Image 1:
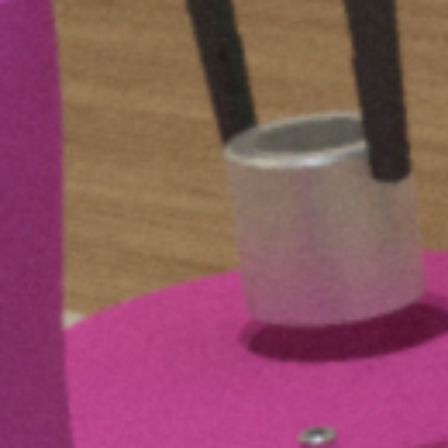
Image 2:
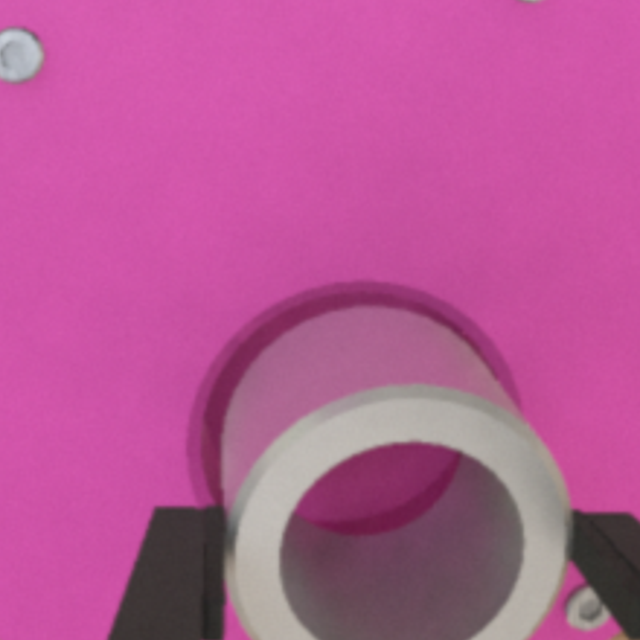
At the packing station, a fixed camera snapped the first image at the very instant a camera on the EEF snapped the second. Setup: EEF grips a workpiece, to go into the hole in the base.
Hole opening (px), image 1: (350, 324)
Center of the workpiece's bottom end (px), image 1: (335, 295)
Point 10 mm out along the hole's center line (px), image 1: (344, 274)
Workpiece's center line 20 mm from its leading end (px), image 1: (322, 193)
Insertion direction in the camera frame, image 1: [0.11, 0.92, 0.37]
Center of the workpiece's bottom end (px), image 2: (365, 445)
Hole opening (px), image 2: (357, 447)
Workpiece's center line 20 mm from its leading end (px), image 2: (387, 511)
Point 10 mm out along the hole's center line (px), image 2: (367, 477)
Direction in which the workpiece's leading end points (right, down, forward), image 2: [0.03, -0.18, 0.98]
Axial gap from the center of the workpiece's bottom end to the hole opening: 7 mm
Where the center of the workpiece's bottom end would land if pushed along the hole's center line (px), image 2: (359, 427)
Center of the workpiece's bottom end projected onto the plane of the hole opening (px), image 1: (339, 328)
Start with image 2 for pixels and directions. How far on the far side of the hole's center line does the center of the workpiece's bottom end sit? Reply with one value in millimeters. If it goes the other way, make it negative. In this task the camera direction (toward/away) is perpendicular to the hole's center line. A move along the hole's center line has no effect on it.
-3
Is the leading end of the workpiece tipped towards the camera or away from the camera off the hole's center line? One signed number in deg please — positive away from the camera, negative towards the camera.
0
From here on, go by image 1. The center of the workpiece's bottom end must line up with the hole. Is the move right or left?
Right
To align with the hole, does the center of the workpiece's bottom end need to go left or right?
Right
